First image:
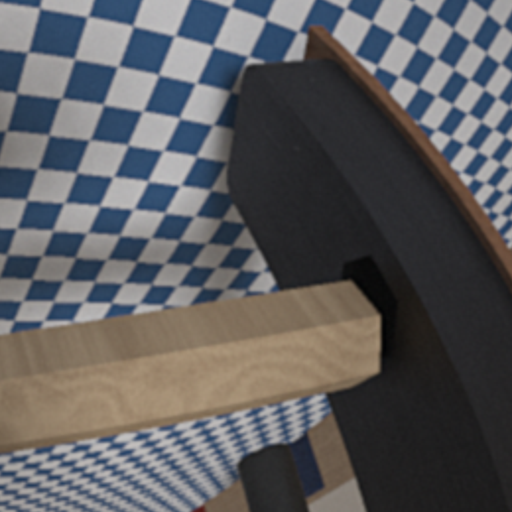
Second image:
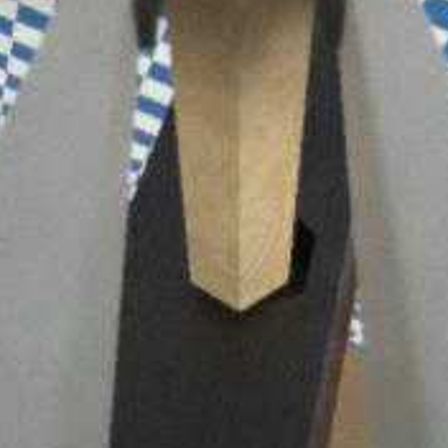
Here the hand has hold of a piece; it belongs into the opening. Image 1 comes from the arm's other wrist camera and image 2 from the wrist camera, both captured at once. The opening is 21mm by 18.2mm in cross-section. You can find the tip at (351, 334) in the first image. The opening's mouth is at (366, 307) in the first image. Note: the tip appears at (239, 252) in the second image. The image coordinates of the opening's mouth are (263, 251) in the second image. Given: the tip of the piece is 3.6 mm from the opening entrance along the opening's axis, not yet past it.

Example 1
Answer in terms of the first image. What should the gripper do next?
Tilt the piece's rear end 2° toward the bottom of the picture and 4° to the far side, pivoting on its tip. Twist it 16° clockwise, as seen from its rear end. Shift the piece 4.1 mm toward the top of the picture and 1.9 mm to the near side. Then push it straight in.
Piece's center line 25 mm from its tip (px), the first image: (241, 355)
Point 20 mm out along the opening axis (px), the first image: (280, 327)
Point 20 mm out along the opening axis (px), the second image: (256, 198)
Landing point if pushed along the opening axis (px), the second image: (240, 261)
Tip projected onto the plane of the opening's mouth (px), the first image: (366, 331)
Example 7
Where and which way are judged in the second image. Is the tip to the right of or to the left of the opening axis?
Left
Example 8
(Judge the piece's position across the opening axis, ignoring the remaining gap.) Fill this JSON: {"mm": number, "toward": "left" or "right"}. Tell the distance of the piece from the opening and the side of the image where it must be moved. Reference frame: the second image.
{"mm": 4.4, "toward": "right"}
